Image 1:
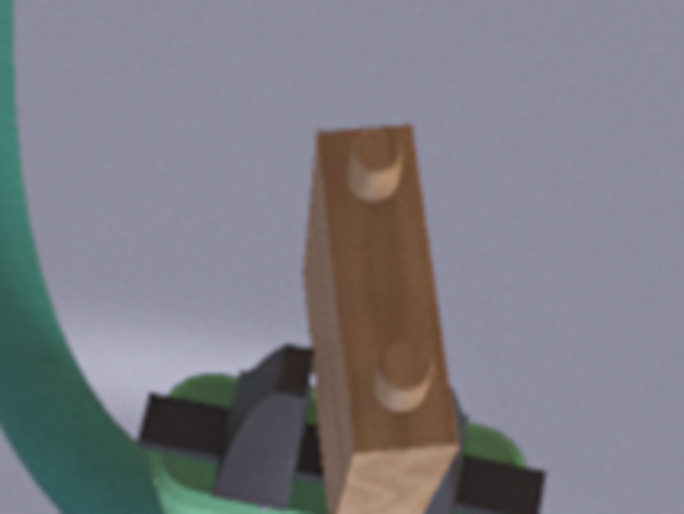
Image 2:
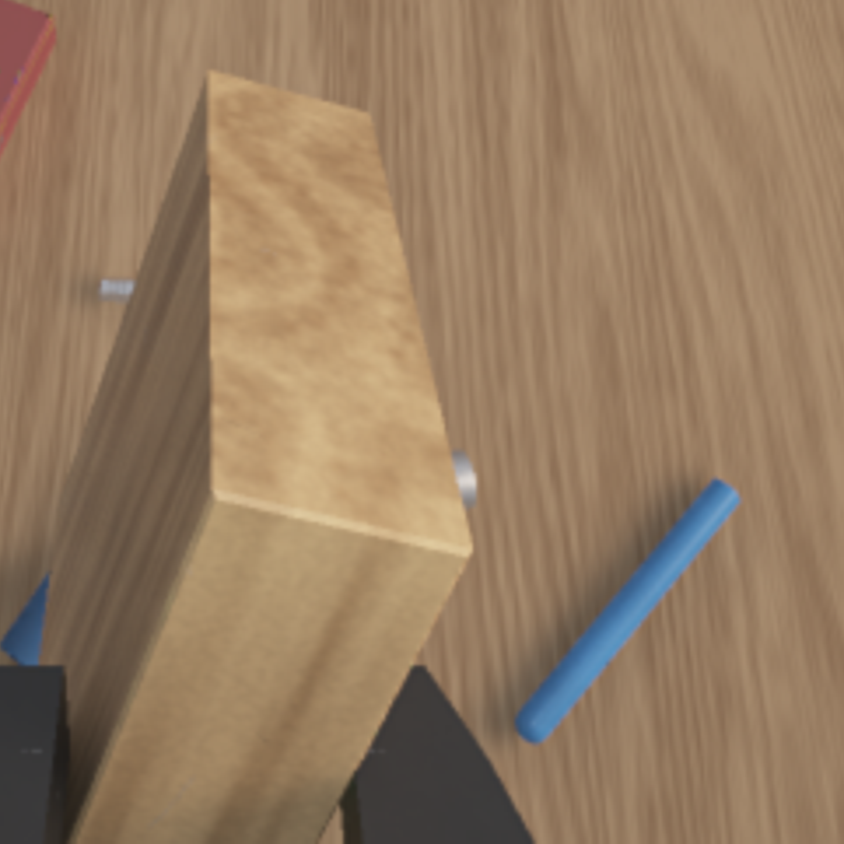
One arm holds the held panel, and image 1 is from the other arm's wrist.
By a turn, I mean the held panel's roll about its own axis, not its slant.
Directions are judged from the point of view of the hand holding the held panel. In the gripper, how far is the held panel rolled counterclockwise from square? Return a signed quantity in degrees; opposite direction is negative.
-17
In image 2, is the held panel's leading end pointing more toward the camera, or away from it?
Away
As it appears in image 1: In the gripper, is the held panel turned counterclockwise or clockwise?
Counterclockwise
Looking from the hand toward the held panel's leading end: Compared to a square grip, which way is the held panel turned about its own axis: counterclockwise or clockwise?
Clockwise
